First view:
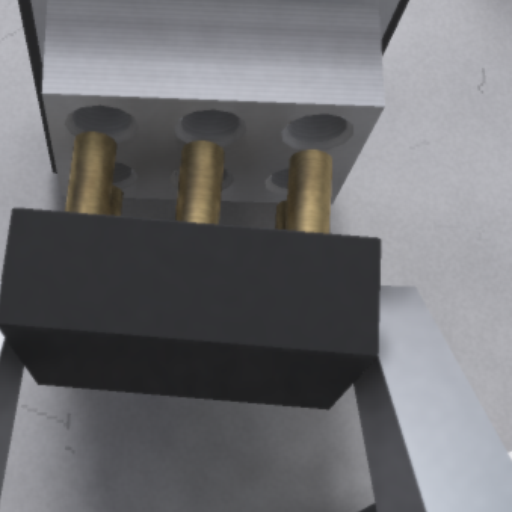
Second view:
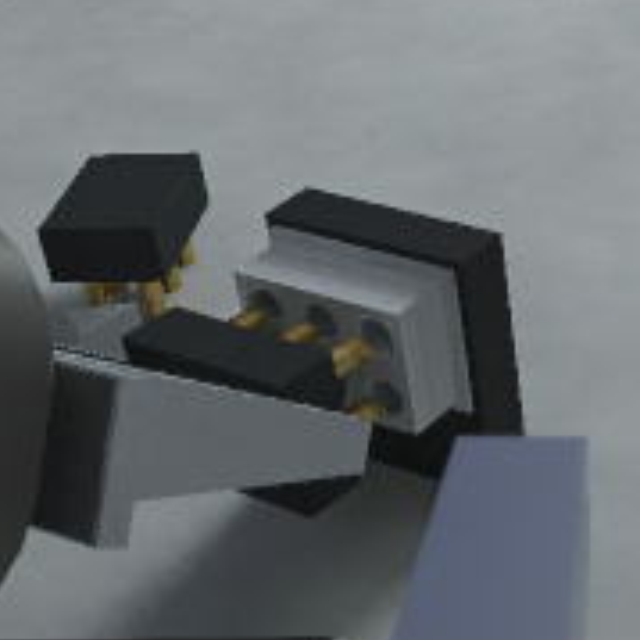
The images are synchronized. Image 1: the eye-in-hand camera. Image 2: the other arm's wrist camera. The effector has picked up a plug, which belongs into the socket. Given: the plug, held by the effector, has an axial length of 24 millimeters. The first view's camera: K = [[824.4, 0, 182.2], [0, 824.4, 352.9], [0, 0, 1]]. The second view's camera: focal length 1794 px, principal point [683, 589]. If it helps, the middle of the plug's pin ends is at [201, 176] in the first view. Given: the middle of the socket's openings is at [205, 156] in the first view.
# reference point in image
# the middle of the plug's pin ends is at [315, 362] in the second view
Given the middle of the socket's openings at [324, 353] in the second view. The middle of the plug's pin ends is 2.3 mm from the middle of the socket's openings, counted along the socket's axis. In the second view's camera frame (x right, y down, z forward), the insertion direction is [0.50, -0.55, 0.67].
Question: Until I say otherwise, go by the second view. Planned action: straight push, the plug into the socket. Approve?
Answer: No. Swing the plug's rear end 3 degrees down in the image and 3 degrees towards the camera, pivoting on its leading end. Roll it 3 degrees clockwise, as seen from its rear end. Move the plug 0.0009 m towards the camera. Then guide it straight in.
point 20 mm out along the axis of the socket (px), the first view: [205, 317]
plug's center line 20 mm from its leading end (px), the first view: [187, 338]
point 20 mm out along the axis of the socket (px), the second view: [249, 408]
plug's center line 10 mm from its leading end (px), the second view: [274, 389]
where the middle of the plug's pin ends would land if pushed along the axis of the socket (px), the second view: [323, 356]
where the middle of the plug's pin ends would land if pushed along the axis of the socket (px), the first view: [201, 159]

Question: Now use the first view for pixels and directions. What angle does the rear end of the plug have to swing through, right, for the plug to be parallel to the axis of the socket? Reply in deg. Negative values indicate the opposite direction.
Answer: 4

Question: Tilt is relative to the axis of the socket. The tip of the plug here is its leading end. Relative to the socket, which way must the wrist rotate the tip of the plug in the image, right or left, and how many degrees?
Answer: Left, 4 degrees
